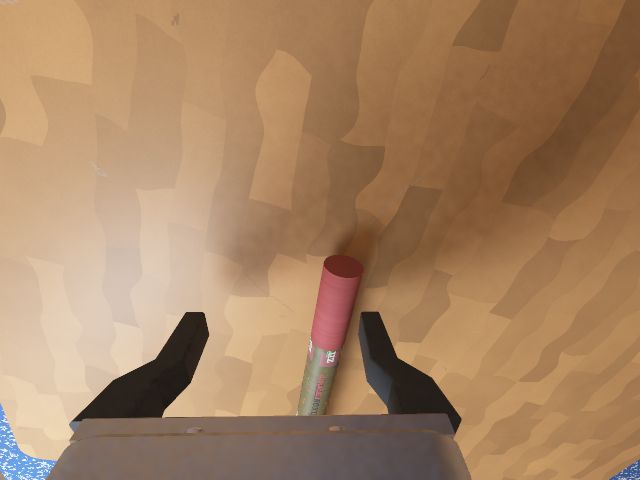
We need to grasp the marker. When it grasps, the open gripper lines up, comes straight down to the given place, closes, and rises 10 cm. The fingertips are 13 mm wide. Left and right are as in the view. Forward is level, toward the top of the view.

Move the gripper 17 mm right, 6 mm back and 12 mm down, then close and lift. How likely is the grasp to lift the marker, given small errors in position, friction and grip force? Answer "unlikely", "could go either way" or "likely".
could go either way

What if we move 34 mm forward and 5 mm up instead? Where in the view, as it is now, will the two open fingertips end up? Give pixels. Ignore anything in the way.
(182, 260) and (368, 260)

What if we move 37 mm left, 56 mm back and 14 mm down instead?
(163, 383) and (279, 382)

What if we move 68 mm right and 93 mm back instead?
(360, 444) and (468, 442)
